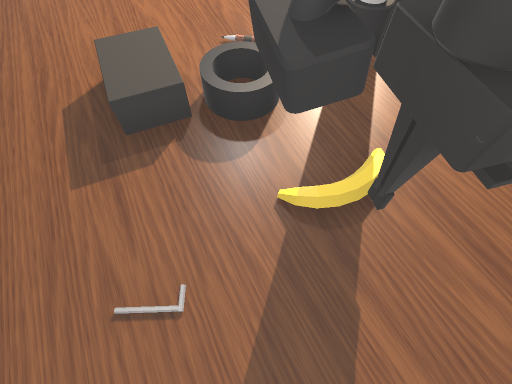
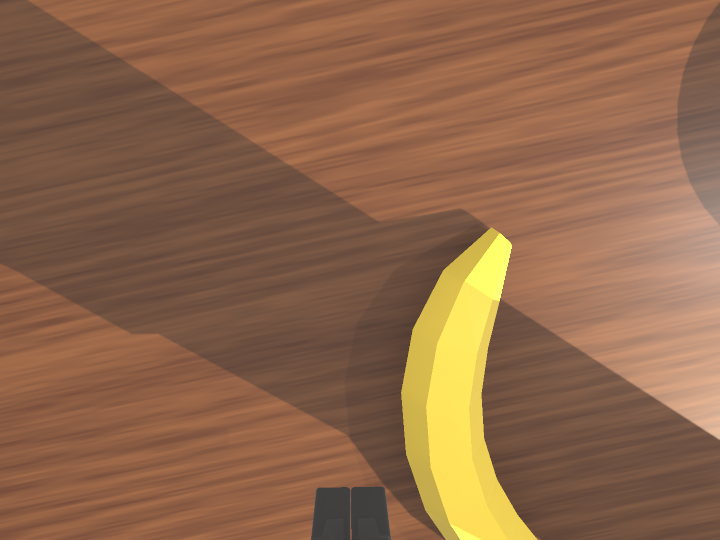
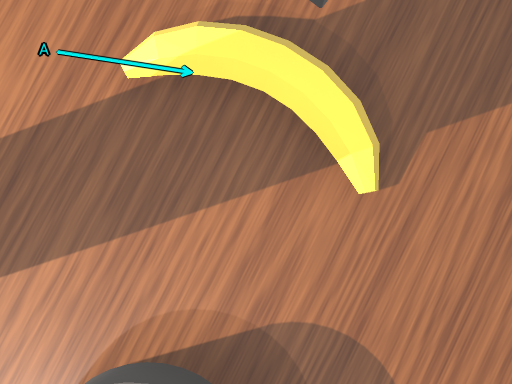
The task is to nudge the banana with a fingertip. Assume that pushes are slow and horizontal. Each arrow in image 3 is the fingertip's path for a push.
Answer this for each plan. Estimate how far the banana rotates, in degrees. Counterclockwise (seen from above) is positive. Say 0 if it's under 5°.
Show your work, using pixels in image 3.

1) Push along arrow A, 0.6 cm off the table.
Center of mass: [269, 80]
Path: [58, 52] to [190, 72]
The line of the push goes through the center of mass.
That leaves almost no lever to turn it.
Answer: 0
